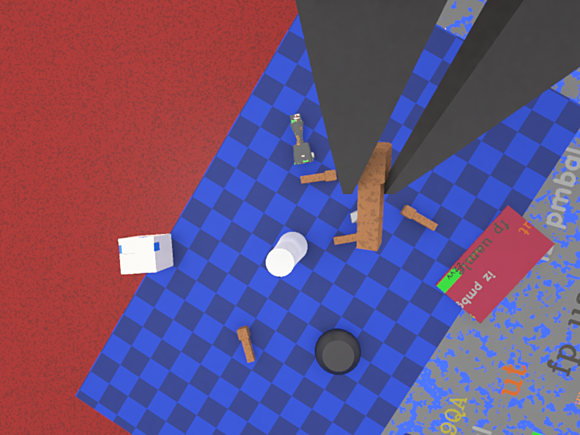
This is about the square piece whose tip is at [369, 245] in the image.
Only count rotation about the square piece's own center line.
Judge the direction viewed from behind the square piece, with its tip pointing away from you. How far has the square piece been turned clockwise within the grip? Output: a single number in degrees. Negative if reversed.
26
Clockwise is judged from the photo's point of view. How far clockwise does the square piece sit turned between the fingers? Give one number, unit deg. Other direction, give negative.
26
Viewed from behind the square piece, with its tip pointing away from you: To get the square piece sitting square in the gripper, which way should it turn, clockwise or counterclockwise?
counterclockwise
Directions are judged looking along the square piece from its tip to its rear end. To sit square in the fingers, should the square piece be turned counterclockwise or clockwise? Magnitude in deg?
clockwise, 26 deg
